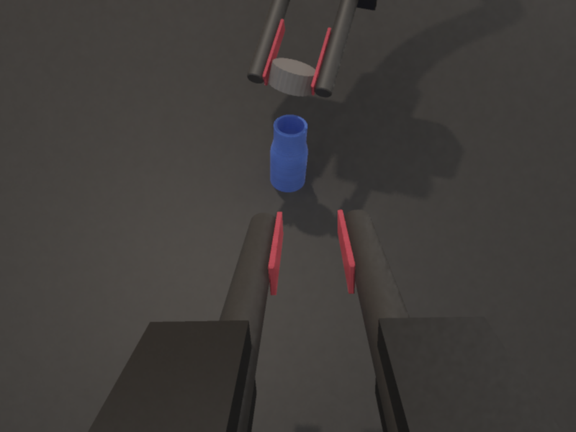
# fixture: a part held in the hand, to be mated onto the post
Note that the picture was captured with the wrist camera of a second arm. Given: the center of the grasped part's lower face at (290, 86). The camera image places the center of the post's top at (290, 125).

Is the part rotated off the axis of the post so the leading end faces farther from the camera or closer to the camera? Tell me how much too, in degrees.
closer, 15°

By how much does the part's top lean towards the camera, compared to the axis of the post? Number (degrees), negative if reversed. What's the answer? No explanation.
-15

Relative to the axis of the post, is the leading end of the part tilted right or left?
left

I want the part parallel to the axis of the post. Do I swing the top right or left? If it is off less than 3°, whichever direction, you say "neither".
left

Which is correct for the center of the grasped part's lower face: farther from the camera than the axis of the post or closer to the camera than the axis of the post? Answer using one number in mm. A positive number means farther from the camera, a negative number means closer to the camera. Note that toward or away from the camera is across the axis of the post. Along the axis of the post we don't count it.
-4

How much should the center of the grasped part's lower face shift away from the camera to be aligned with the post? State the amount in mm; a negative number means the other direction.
4

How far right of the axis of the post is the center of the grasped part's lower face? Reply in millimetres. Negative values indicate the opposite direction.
-2
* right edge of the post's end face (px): (306, 125)
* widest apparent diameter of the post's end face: 32 px
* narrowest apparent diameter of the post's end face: 21 px
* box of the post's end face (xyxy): [274, 114, 306, 135]
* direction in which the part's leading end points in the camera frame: [-0.24, 0.77, 0.59]
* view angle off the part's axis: 71°

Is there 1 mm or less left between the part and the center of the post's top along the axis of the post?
no
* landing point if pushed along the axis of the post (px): (288, 128)
